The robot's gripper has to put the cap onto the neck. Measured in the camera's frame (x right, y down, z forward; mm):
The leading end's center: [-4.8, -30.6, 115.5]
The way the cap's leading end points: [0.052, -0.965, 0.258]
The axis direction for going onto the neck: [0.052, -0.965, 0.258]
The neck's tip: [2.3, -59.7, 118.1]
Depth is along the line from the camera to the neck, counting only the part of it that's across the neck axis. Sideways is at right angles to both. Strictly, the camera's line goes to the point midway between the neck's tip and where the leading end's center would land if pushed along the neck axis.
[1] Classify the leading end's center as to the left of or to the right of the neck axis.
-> Left

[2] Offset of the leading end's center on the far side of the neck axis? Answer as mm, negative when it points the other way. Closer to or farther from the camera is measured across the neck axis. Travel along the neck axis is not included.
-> 5

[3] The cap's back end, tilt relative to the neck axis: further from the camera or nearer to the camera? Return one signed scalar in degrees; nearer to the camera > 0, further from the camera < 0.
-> 0.0
